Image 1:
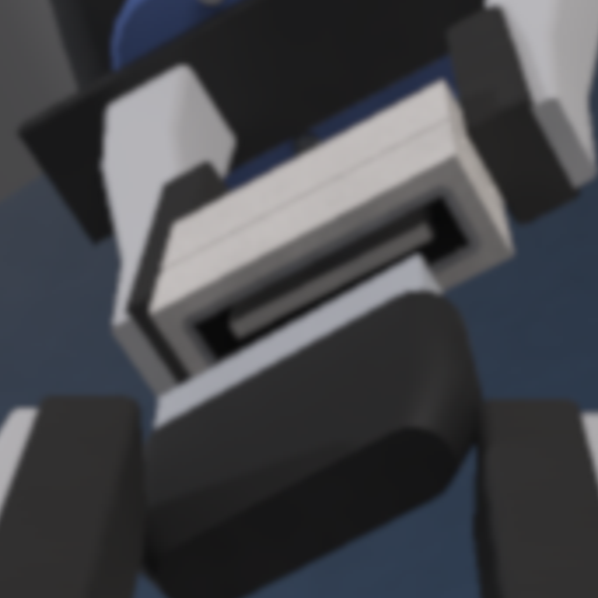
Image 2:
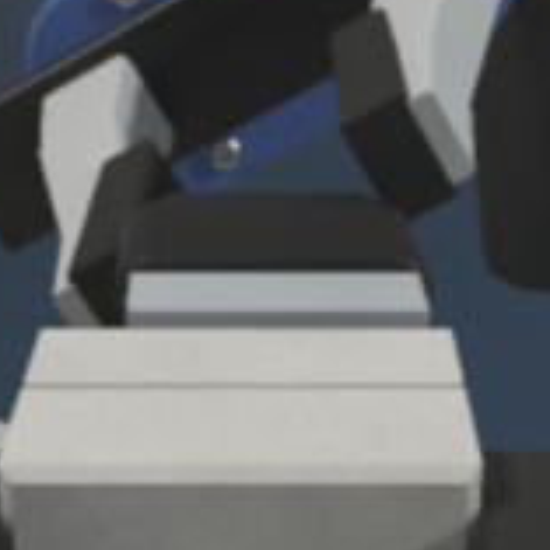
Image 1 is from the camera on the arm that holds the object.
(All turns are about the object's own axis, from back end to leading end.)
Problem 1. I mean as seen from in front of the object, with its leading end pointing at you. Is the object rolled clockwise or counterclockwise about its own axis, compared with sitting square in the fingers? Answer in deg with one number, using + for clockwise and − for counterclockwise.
31

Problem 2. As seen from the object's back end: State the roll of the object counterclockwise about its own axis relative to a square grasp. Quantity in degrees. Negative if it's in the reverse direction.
31

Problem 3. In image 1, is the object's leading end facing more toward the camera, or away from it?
Away

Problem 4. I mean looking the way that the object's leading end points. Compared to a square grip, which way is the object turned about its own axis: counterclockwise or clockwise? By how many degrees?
Counterclockwise, 31°

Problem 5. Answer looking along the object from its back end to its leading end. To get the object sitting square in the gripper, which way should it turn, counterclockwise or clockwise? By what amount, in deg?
Clockwise, 31°

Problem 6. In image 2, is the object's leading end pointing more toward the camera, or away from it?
Toward
